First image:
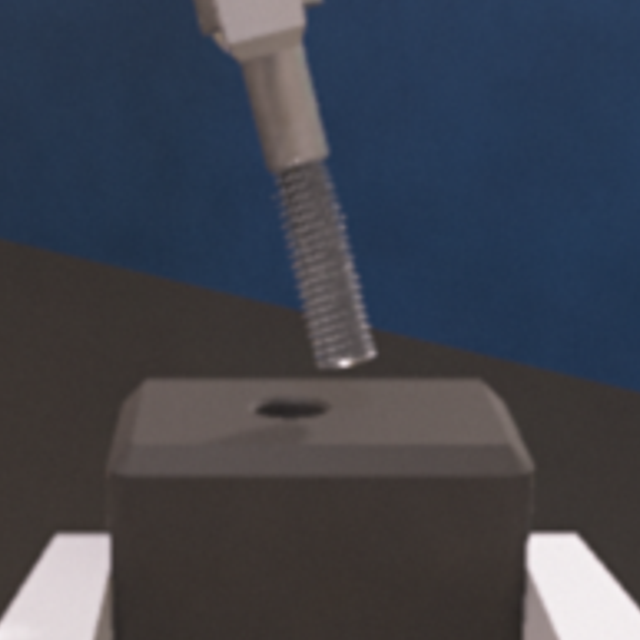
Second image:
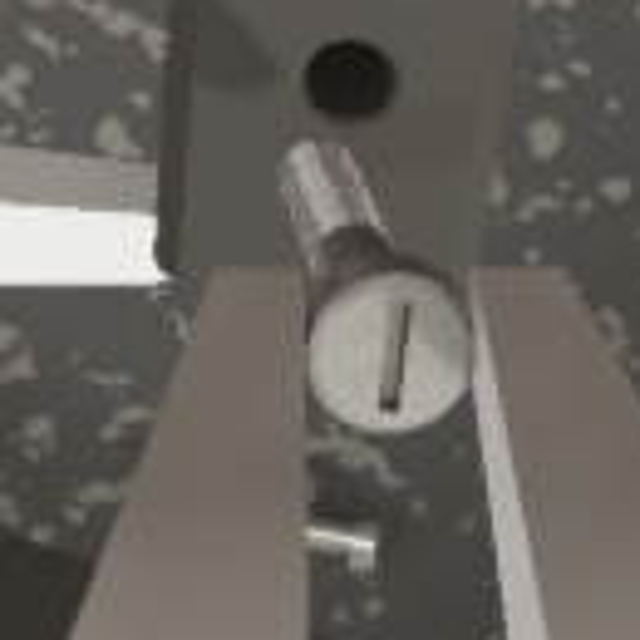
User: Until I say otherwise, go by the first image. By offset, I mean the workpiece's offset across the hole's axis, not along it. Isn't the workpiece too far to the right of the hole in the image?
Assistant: Yes
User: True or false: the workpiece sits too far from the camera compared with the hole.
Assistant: False
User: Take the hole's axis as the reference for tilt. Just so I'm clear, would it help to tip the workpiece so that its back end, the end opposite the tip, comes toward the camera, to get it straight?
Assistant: Yes
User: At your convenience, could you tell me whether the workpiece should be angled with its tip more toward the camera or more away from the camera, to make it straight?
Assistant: Away
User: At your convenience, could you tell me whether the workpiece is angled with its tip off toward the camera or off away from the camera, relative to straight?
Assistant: Toward
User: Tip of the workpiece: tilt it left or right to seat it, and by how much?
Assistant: Left by 15°
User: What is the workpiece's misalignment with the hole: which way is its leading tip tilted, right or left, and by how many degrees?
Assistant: Right, 15 degrees
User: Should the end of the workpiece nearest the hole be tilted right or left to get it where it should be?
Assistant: left
